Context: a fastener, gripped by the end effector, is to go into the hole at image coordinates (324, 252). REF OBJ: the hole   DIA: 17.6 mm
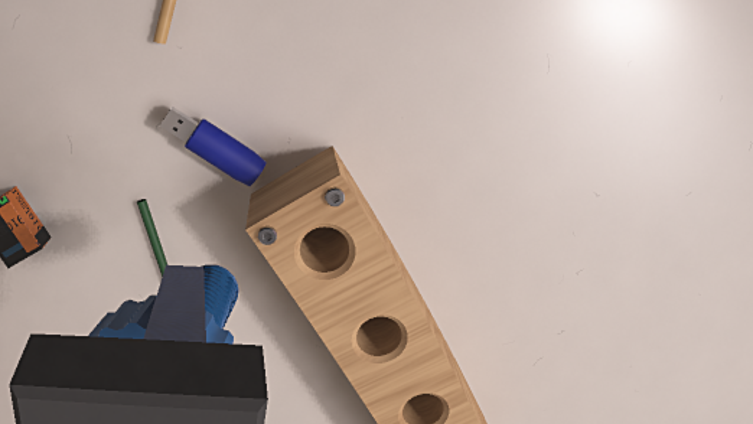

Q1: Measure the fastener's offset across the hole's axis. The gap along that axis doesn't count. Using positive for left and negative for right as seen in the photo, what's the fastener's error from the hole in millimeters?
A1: +35.2 mm
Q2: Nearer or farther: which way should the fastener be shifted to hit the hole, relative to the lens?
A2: Farther
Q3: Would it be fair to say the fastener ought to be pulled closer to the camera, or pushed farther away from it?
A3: pushed
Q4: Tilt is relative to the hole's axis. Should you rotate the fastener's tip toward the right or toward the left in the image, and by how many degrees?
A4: Toward the left, 7°
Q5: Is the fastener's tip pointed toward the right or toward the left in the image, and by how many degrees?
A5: Toward the right, 7°
